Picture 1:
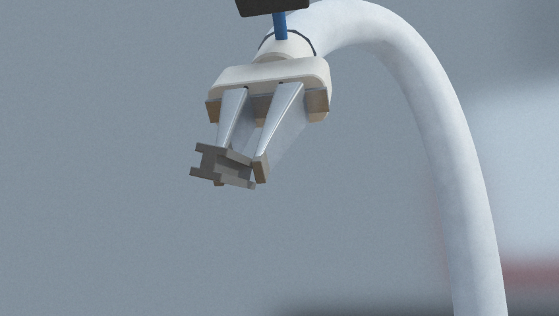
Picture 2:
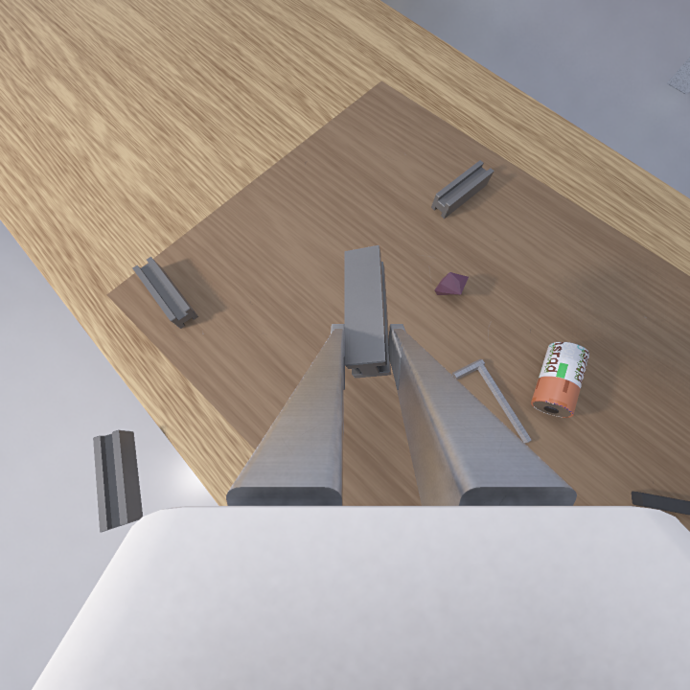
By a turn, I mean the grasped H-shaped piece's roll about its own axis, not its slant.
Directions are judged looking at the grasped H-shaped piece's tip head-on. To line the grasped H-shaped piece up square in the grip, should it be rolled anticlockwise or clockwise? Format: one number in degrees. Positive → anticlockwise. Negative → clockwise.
15
